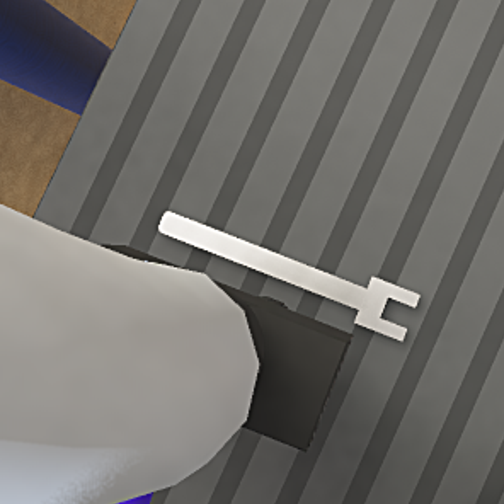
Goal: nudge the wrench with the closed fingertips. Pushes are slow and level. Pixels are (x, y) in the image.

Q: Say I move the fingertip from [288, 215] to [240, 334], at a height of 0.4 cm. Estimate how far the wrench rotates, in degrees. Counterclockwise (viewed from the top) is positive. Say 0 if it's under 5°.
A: 45
